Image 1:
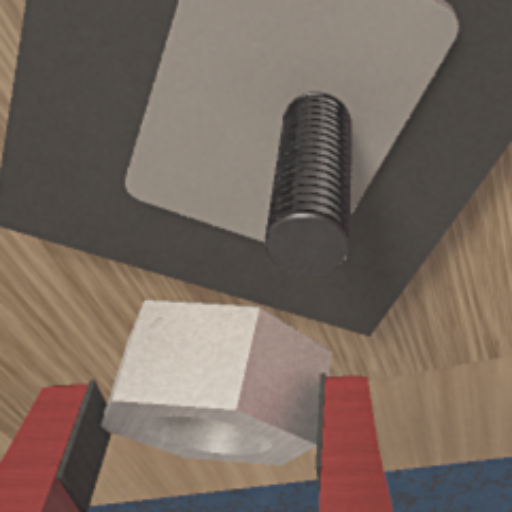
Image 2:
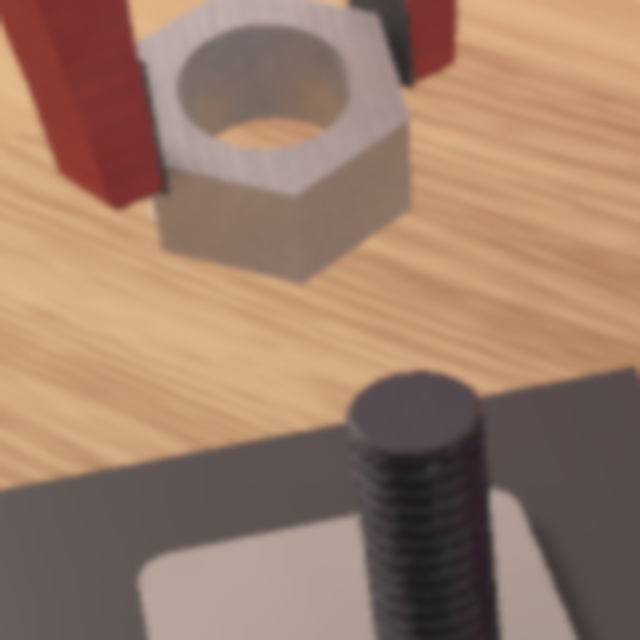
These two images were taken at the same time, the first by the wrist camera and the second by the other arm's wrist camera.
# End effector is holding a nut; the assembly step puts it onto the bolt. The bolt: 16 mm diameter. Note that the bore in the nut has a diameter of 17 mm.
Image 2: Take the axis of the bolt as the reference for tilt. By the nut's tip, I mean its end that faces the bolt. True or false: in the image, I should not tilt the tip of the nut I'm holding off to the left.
True
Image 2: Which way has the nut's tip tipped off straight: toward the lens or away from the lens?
Away from the lens, by 18°.
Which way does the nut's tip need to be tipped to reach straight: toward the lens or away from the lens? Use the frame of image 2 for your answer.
Toward the lens, by 18°.
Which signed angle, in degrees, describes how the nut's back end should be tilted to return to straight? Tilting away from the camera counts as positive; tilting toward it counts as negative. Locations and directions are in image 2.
+18°
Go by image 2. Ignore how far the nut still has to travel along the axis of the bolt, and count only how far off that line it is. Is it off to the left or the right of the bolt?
left
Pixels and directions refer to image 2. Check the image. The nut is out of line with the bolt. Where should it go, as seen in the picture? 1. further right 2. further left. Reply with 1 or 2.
1
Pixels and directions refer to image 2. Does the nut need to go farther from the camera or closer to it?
Closer to the camera, by 2.3 mm.
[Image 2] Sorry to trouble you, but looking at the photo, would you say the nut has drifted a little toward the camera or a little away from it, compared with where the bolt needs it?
away
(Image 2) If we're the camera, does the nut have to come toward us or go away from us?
toward us
